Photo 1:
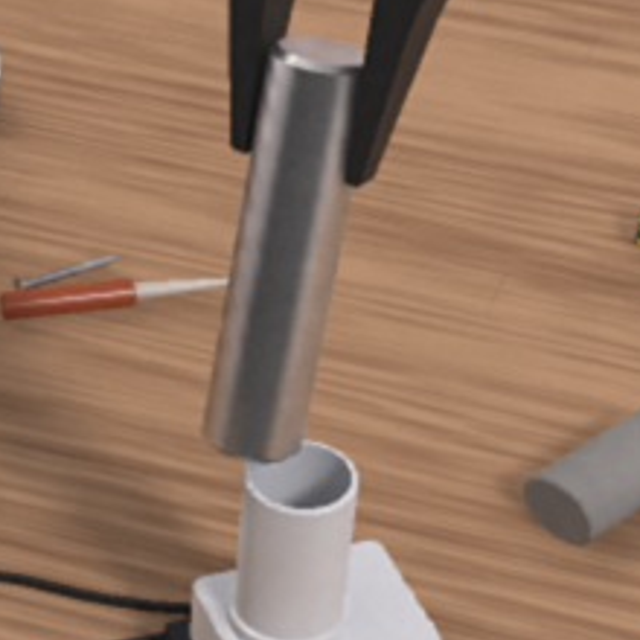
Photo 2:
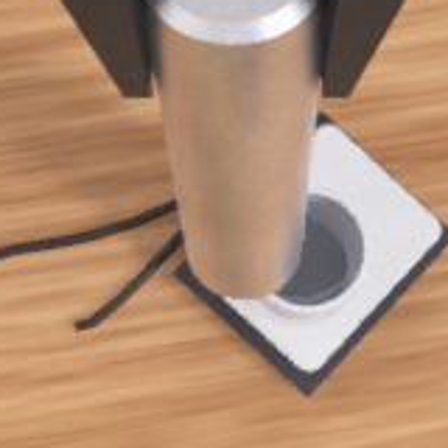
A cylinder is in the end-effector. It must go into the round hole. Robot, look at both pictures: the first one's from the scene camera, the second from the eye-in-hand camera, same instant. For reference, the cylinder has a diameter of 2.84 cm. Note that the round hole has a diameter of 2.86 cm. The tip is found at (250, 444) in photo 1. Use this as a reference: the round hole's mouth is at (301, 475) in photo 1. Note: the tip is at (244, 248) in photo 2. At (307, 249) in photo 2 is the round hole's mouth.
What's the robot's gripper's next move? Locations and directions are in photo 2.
Tilt the cylinder's back end 16° down in the image, pivoting on its tip. Move the cylinder 15.9 mm right. Then slide it straight in.
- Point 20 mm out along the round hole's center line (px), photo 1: (306, 419)
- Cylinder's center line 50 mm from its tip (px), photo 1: (282, 276)
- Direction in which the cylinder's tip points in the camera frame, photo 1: [-0.15, 0.88, 0.46]
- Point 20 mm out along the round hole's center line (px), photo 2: (312, 240)
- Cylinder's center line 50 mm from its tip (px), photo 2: (240, 153)
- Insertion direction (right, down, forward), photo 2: [0.00, -0.01, 1.00]
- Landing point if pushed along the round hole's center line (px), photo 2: (244, 250)
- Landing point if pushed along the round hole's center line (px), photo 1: (249, 457)
